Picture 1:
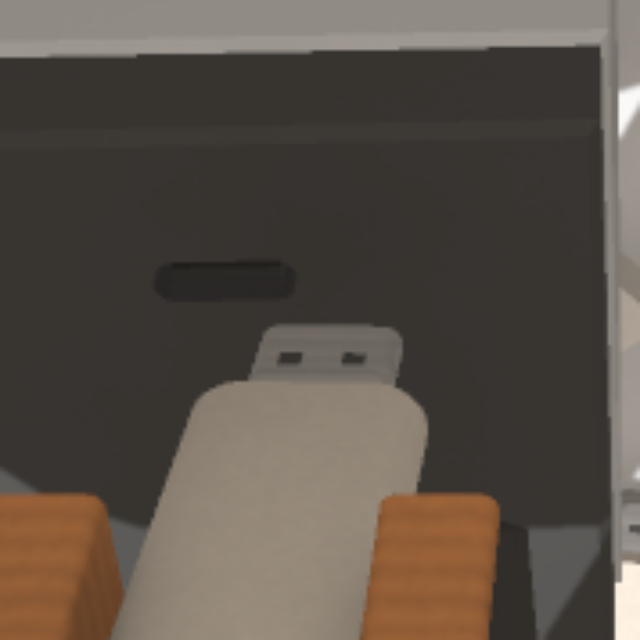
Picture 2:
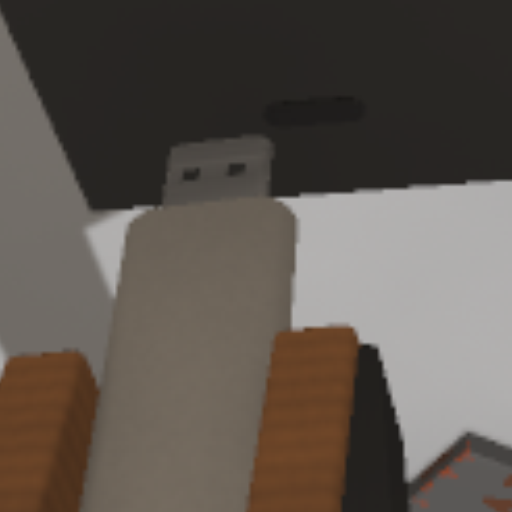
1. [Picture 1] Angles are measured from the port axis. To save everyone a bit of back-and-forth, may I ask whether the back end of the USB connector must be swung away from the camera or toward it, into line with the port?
Away

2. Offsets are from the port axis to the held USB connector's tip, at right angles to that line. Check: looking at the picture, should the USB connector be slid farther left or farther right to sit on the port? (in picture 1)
Farther left

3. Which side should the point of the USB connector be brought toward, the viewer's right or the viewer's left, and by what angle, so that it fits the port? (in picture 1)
The viewer's left, 4°
